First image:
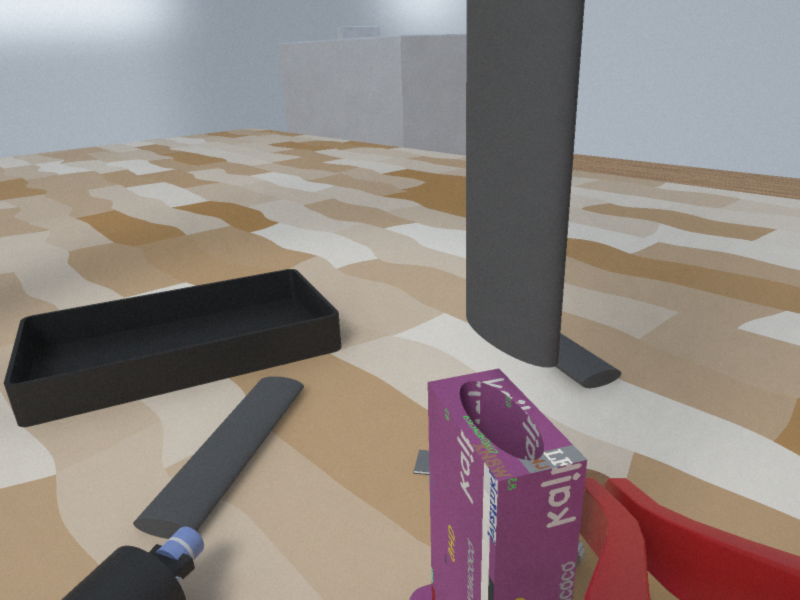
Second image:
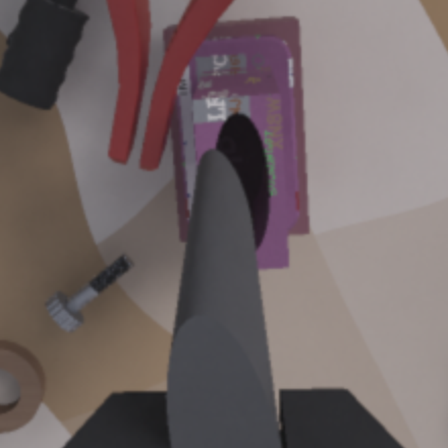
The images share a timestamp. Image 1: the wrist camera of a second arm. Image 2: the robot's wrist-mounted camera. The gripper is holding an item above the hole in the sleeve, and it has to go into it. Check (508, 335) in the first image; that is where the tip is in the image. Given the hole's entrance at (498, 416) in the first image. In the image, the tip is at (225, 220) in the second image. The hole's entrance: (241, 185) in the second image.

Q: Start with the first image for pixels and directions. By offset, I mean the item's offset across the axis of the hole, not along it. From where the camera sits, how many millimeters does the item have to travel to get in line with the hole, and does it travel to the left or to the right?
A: 1.3 mm, to the left
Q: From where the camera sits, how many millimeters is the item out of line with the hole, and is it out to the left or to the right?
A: 1.3 mm, to the right
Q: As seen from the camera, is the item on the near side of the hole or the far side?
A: far
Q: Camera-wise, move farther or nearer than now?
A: Nearer
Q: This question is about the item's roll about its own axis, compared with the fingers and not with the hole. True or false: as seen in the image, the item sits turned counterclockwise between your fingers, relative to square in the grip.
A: True
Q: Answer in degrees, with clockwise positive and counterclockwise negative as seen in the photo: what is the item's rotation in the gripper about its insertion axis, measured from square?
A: -11°
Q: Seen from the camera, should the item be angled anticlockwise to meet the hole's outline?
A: No
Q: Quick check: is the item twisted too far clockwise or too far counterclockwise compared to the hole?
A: counterclockwise
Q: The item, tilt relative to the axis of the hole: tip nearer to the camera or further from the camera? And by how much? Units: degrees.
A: further, 1 degree
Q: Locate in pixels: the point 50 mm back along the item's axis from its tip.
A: (518, 42)
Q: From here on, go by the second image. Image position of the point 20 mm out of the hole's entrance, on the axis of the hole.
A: (242, 205)
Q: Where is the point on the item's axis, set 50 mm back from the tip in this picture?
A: (225, 289)
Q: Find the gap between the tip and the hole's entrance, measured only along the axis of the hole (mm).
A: 14.7 mm
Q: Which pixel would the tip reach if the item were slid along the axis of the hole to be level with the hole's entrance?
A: (225, 205)
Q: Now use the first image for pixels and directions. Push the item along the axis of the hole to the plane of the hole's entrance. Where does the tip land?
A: (505, 403)
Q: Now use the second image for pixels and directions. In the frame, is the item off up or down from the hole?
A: down
